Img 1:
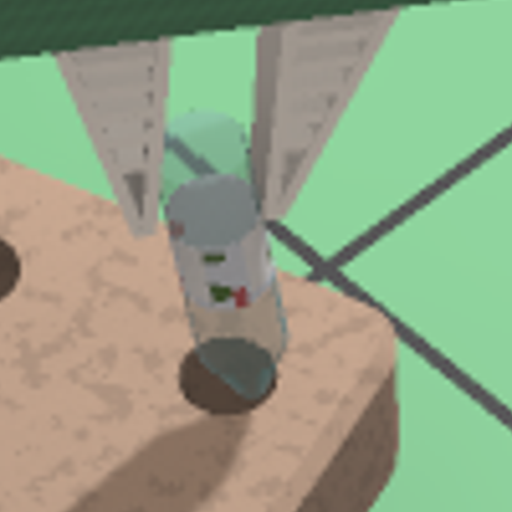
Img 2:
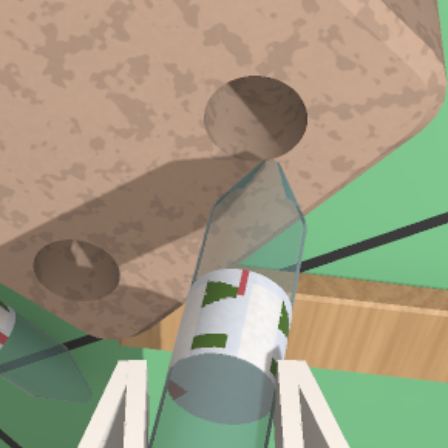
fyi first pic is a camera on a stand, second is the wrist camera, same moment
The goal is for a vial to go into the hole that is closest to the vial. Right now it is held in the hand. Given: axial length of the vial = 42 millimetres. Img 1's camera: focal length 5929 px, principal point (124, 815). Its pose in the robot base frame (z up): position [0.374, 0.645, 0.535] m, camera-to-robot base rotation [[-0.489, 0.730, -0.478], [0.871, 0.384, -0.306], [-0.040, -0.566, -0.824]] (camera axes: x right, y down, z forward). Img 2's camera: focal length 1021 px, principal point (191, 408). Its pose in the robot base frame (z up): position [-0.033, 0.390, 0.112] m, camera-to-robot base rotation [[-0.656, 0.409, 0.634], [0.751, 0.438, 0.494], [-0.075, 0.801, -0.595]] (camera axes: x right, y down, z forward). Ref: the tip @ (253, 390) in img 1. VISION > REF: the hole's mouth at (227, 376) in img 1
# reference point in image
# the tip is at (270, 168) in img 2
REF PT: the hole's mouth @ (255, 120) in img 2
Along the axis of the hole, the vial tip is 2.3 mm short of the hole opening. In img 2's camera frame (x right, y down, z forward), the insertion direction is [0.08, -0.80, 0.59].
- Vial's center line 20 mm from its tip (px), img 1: (228, 277)
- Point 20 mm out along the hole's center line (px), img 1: (223, 259)
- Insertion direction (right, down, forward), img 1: [0.04, 0.57, 0.82]
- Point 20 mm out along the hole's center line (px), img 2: (247, 252)
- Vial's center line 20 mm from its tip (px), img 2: (240, 300)
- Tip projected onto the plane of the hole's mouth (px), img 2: (270, 154)
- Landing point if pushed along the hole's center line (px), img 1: (253, 403)

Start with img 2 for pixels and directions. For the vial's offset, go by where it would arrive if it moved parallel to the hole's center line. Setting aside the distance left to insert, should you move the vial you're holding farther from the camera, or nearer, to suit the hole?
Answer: Nearer

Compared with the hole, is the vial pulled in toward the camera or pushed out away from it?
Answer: Pushed out

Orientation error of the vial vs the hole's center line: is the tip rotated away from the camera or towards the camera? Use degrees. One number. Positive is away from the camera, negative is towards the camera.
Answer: 0

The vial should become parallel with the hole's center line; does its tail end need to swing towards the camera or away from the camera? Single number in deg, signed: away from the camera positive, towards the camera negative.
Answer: 0

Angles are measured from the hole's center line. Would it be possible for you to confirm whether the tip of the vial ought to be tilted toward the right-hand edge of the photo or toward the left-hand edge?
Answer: It ought to be tilted toward the left-hand edge.

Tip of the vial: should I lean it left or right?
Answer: Left.

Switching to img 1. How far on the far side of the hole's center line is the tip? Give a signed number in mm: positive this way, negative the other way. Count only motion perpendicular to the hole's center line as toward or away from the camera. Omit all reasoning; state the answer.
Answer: -4.1

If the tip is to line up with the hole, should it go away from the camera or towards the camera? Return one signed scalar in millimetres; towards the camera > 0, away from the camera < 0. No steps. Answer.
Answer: -4.1
